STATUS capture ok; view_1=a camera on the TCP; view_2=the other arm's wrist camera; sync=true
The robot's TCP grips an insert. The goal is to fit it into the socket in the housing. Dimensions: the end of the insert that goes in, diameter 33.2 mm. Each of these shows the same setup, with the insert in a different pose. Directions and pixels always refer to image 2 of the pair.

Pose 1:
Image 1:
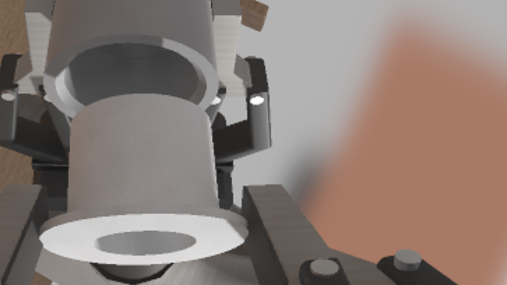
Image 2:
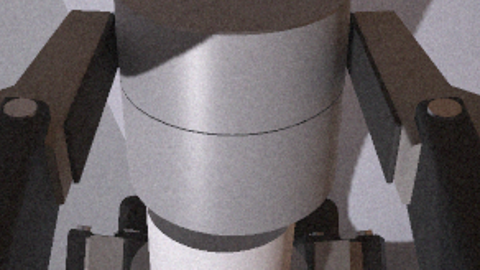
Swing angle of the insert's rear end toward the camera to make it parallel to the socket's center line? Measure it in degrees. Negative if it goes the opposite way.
-2

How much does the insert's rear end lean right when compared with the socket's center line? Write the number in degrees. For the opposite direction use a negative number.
-2

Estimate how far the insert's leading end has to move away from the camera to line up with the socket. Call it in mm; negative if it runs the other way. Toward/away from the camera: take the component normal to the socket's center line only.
0.0

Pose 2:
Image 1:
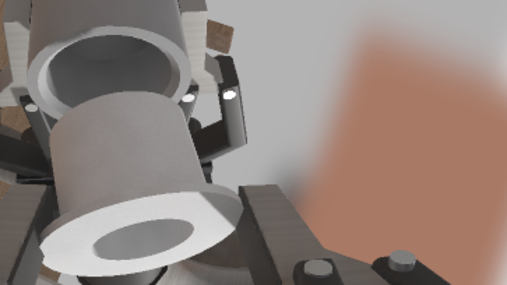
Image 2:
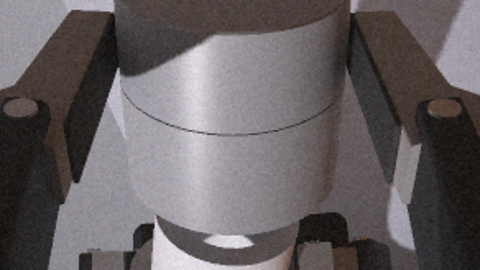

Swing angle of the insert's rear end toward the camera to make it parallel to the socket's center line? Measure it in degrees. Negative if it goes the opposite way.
1

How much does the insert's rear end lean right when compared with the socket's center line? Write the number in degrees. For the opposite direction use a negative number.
-7

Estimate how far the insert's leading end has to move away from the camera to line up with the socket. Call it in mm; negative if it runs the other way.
-2.2

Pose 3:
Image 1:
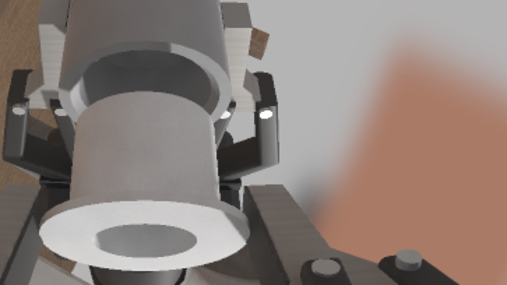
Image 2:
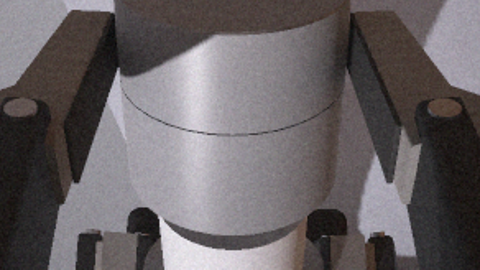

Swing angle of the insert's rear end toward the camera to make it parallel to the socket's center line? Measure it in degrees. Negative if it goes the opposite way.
0

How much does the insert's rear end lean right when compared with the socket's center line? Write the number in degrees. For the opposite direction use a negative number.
0

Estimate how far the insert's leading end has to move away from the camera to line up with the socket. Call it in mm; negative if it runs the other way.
0.0
